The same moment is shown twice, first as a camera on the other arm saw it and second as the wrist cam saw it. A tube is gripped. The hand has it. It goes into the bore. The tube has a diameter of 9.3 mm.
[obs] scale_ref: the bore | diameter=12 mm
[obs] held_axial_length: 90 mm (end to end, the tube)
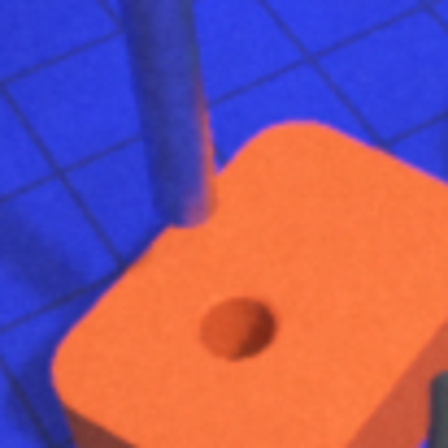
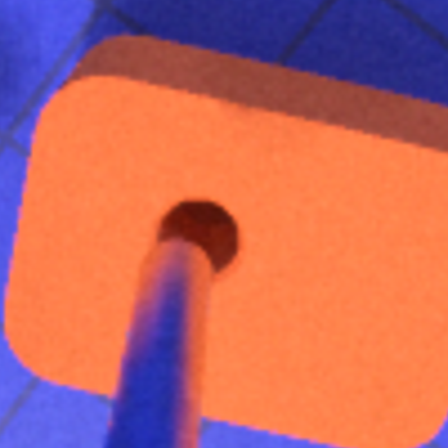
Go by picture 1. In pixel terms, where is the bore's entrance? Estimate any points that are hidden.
(236, 324)

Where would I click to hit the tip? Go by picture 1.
(186, 204)

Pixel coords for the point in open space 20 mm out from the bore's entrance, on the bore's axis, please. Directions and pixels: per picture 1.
(223, 247)

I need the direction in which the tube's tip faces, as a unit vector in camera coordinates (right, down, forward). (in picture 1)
[-0.02, 0.63, 0.78]

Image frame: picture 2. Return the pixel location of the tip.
(176, 274)

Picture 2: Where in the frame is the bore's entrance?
(198, 240)

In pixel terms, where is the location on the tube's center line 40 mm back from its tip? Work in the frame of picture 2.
(157, 405)

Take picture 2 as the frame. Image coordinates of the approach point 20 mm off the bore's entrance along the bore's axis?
(182, 289)

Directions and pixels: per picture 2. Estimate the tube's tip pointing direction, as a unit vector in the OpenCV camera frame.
[-0.06, -0.43, 0.90]

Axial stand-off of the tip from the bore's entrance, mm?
27.8 mm

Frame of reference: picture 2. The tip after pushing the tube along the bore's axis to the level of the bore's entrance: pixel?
(198, 207)

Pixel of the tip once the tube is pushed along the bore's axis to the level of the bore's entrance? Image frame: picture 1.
(208, 315)

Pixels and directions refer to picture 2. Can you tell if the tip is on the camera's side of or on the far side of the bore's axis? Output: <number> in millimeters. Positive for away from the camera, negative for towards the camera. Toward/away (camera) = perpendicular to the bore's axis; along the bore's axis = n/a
-4.7

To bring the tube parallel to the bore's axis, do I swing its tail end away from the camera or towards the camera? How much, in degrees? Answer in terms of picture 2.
Away, 1.3 degrees
